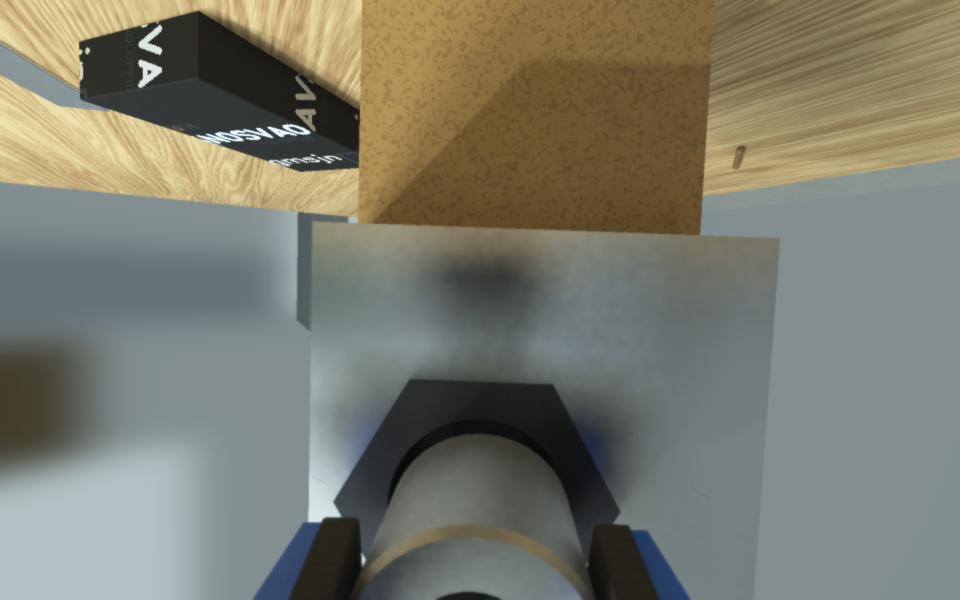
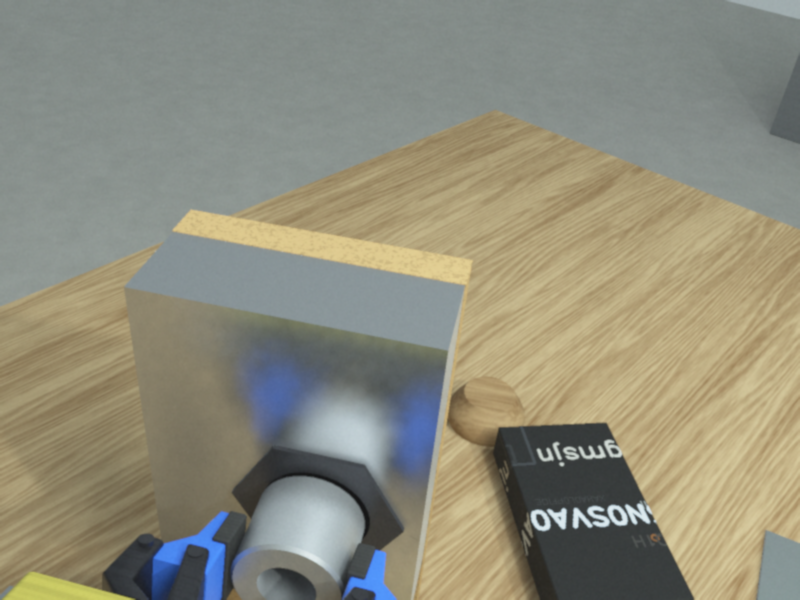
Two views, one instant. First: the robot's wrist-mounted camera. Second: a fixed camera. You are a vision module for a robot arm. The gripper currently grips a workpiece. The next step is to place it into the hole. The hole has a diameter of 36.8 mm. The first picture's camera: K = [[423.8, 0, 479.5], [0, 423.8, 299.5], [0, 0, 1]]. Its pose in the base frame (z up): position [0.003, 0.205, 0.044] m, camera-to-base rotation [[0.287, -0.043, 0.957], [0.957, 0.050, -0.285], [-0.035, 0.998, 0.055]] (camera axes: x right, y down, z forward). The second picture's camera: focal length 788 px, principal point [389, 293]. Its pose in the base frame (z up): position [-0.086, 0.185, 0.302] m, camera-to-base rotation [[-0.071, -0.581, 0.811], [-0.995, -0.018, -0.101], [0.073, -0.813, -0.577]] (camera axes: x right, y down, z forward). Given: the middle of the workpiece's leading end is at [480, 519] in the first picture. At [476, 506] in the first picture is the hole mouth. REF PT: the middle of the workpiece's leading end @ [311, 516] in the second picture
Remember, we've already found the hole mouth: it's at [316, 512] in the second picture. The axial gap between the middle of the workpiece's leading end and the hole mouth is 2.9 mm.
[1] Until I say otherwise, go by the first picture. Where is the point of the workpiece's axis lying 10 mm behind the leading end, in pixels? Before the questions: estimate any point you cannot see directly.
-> [477, 555]

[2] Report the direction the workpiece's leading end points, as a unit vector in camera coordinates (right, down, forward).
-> [0.04, -0.11, 0.99]

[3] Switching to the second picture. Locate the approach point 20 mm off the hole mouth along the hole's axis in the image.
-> [297, 562]

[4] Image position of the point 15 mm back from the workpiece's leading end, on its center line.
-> [299, 552]

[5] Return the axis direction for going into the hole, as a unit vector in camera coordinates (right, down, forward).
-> [0.22, -0.55, 0.81]

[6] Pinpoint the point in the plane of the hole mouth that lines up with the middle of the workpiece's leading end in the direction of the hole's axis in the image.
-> [314, 509]

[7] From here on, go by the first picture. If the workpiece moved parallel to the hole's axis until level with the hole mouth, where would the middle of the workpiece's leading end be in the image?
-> [480, 511]

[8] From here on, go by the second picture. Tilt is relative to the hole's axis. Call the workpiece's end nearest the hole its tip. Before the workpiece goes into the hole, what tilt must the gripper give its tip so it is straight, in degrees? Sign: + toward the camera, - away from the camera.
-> +3.7°

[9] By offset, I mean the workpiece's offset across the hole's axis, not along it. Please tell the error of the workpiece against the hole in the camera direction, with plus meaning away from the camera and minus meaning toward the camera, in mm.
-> -0.7 mm

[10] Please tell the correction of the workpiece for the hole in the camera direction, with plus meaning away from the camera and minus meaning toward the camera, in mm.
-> +0.7 mm
